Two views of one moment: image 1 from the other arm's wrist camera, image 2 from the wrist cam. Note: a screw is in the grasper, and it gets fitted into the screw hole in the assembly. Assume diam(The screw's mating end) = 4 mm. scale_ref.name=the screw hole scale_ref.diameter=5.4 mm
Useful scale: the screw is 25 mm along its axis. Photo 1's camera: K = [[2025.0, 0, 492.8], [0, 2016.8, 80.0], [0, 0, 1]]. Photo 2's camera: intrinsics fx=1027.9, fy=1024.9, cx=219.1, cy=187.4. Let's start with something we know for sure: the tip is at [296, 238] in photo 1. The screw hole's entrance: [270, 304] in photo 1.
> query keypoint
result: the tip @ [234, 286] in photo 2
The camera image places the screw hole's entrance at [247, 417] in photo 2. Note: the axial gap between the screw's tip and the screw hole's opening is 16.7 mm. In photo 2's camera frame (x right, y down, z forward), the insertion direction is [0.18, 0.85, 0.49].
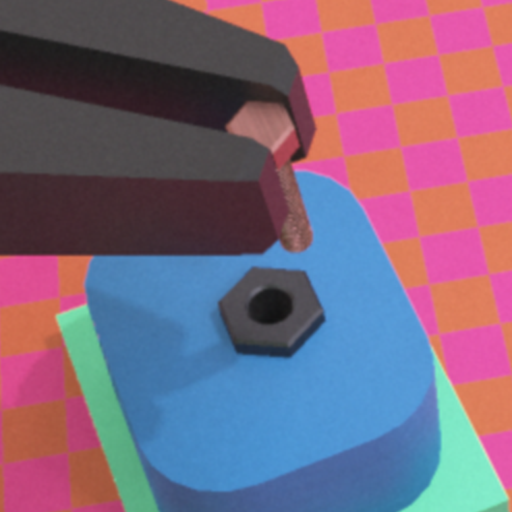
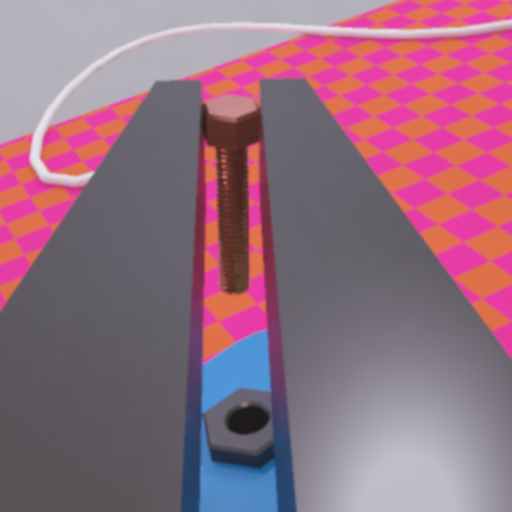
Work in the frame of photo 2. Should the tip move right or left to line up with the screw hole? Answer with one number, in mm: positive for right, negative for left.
-2.1
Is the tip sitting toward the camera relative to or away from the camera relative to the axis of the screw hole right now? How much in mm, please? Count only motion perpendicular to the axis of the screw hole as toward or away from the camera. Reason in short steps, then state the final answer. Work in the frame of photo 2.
Photo 2: tip at [234, 286], screw hole at [247, 417]
Photo 1: tip at [296, 238], screw hole at [270, 304]
Let g be the gap along the axis, d the offset away from photo 2's camera, and s the offset to the right in photo 2
s ≈ 2.1 mm
In photo 2 it looks 16.1 mm out along the axis: 0.74 g + 0.67 d - 0.01 s = 16.1
In photo 1 it looks 4.4 mm across the axis (right is positive): 0.94 d - 0.35 s = 4.4
Solving: g = 16.8 mm, d = 5.5 mm
Answer: away, 5.5 mm
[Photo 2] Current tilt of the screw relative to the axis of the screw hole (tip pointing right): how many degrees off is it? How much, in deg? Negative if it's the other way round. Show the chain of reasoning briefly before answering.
Tip at [234, 286]
20 mm back along its center line: [231, 146]
If it were straight, that would be at [204, 149]
The difference has a component of 27.6 px right
At about 8.6 px/mm, that's 27.6 / 8.6 = 3.2 mm
Its back end leans asin(3.2 / 20) = 9° that way, so its tip points left
Answer: -9
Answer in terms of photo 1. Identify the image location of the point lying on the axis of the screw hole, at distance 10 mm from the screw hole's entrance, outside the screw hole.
[260, 255]
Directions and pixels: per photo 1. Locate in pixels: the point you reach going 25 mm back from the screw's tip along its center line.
[259, 126]
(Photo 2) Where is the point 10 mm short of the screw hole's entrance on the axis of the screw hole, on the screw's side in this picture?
[233, 358]
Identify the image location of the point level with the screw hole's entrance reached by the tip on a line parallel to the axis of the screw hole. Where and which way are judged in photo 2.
[256, 387]
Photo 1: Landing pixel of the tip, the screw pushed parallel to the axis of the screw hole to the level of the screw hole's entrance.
[311, 322]
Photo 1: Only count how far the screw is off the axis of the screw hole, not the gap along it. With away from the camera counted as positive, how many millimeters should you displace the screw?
3.8 mm
